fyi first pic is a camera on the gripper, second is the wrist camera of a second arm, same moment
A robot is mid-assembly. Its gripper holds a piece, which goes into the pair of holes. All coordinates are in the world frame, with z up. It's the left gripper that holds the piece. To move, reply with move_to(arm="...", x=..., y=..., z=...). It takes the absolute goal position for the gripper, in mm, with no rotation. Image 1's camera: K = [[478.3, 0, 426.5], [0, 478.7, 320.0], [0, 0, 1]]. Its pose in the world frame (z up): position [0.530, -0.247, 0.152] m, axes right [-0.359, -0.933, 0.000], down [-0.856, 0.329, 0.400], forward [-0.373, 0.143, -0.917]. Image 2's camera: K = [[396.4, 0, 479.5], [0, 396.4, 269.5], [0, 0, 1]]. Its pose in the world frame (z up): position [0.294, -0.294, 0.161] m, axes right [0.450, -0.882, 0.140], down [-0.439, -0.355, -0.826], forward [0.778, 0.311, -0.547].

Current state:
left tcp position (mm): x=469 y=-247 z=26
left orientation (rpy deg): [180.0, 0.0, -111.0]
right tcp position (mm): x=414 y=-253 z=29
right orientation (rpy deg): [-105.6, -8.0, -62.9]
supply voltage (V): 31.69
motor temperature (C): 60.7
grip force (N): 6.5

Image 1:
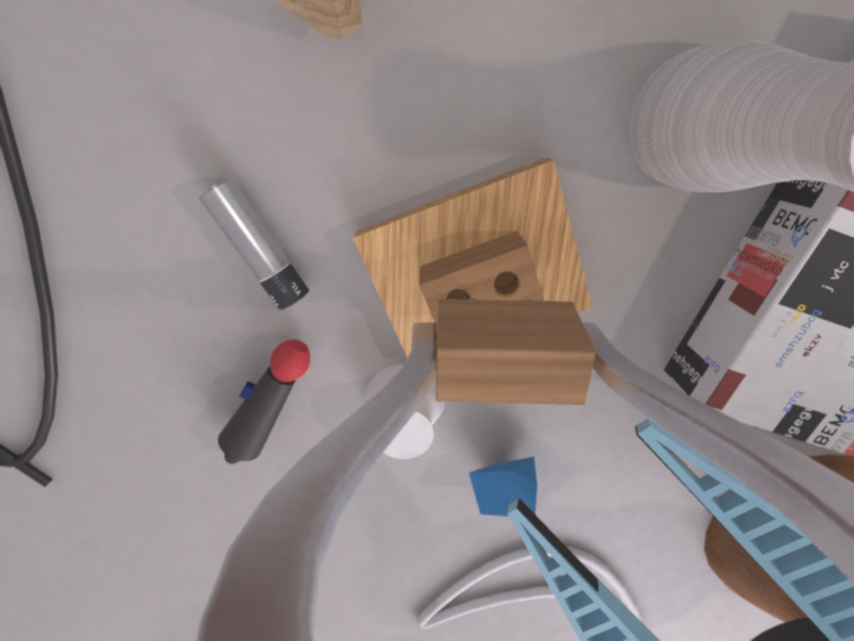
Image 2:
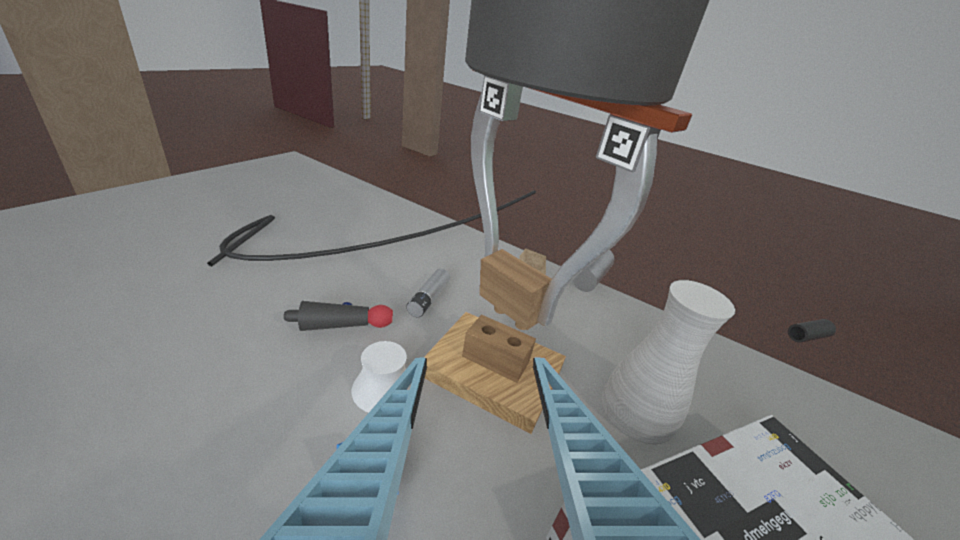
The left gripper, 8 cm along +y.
move_to(arm="left", x=469, y=-167, z=26)

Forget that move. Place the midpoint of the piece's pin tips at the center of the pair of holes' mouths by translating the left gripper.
move_to(arm="left", x=470, y=-243, z=10)
